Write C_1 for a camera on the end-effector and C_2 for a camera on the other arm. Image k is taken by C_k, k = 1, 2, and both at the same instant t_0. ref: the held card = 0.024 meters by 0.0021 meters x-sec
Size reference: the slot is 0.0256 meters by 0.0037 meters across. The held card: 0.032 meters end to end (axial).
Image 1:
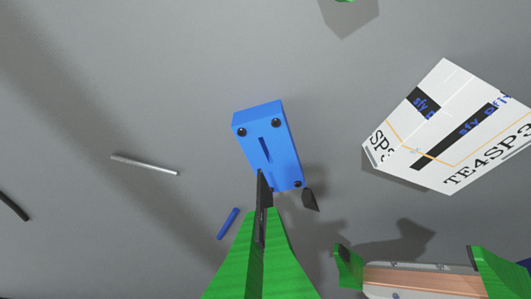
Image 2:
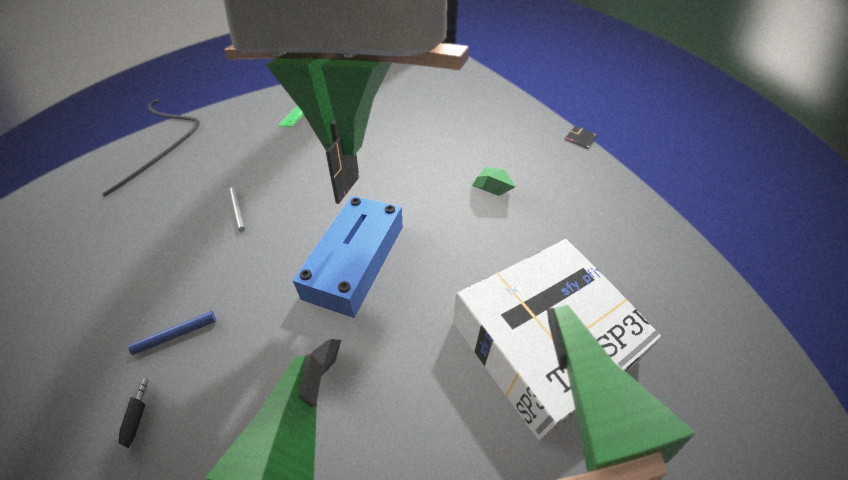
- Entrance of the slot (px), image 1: [266, 150]
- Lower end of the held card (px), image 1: [265, 181]
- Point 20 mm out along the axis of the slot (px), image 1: [266, 171]
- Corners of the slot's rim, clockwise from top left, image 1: [257, 137], [262, 136], [273, 162], [269, 163]
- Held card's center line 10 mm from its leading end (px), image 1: [265, 194]
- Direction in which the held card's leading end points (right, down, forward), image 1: [0.00, -0.65, 0.76]
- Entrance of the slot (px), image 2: [355, 228]
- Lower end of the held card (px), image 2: [348, 190]
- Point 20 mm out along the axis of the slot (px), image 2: [350, 202]
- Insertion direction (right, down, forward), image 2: [0.00, 0.69, 0.72]
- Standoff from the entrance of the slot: 28 mm
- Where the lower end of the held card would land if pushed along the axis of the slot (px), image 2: [354, 228]
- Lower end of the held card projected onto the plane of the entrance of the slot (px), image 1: [265, 150]
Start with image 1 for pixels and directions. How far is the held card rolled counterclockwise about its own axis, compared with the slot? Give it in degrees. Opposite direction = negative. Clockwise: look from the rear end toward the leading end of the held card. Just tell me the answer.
0
